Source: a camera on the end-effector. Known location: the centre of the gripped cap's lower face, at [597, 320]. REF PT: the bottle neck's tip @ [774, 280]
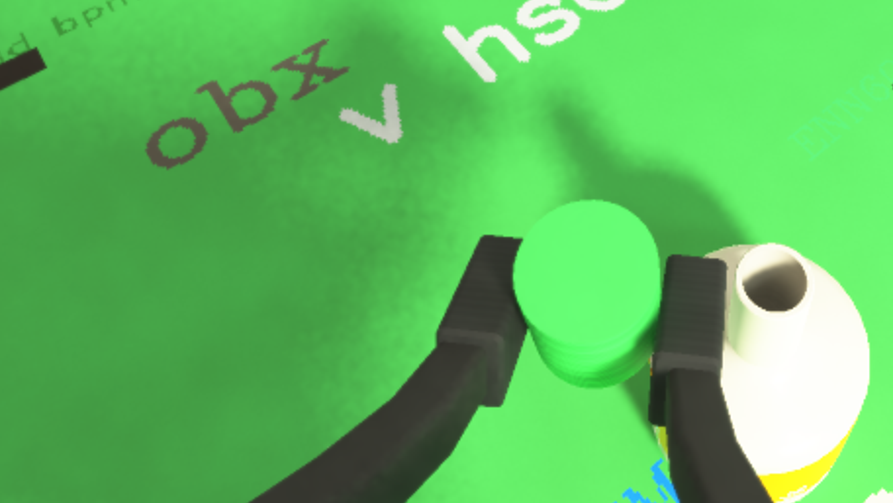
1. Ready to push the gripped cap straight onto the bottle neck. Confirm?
Not yet. Tilt the gripped cap's top 4° away from the viewer, pivoting on its bottom. Move the gripped cap 23 mm to the right and 8 mm away from the viewer. Then slide it straight on.
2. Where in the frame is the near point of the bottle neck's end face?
[774, 319]
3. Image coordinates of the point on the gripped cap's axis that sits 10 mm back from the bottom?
[591, 293]
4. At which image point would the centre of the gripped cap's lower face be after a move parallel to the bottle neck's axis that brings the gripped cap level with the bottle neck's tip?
[598, 326]
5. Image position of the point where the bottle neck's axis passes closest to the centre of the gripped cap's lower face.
[776, 273]
